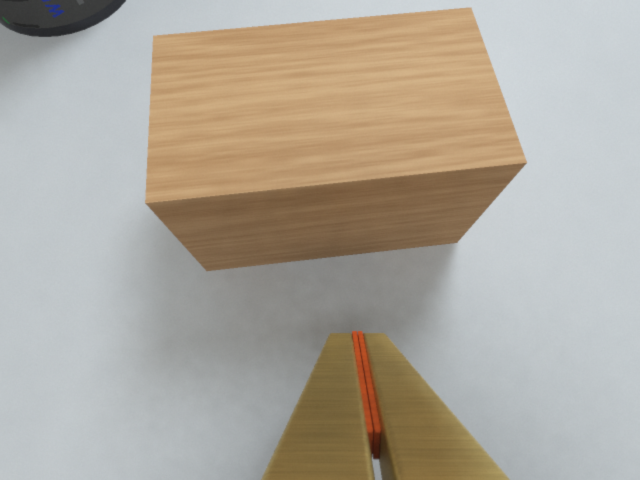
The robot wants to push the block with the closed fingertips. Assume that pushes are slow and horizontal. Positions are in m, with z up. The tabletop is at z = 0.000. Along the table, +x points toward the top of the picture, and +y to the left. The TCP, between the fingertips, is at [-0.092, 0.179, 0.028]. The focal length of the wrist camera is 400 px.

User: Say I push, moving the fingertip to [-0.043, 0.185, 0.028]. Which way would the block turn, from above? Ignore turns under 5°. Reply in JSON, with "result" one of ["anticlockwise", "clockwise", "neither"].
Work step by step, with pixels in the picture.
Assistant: The push goes from [356, 341] to [334, 188].
In the picture, it goes mostly up.
The center of mass is at [325, 152].
The push's line passes through the center of mass.
Pushing up, through the center of mass, slides it with almost no turn.
Answer: {"result": "neither"}
